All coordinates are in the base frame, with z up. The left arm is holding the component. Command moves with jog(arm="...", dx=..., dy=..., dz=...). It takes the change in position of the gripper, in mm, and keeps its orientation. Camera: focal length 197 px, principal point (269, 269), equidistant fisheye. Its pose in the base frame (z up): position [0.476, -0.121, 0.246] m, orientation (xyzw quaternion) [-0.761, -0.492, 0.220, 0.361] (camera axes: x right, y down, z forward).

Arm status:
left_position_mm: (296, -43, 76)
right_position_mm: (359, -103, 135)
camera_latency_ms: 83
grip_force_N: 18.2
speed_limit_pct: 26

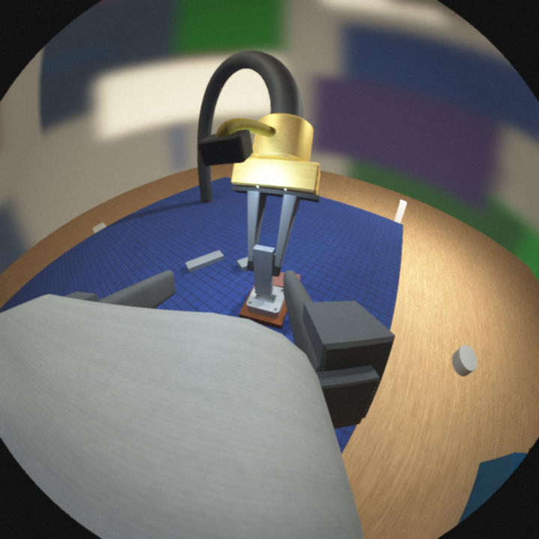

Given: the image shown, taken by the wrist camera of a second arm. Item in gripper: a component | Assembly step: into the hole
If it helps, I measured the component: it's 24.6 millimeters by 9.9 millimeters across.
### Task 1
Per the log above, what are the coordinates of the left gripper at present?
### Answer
(296, -43, 76)
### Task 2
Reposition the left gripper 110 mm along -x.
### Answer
jog(arm="left", dx=-110, dy=0, dz=0)
